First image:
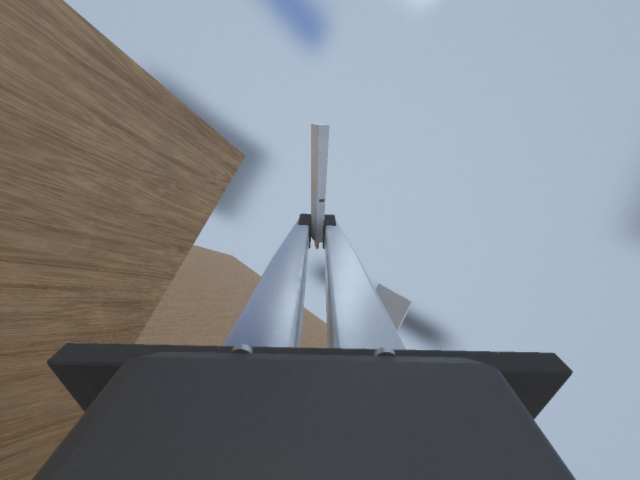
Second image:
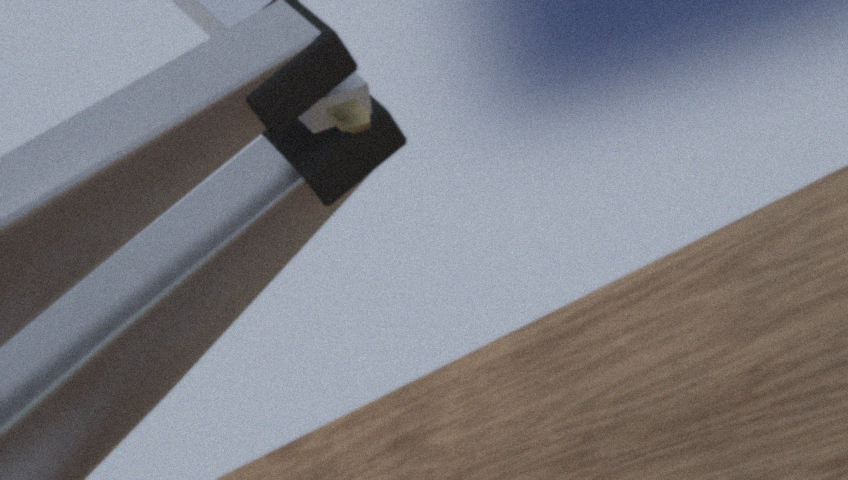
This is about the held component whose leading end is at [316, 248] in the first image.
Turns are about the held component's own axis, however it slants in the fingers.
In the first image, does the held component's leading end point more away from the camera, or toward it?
away
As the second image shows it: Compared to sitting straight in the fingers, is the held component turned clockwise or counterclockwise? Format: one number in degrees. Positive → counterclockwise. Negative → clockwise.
-23
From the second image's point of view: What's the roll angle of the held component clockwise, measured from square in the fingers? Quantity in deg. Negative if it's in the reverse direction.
+23
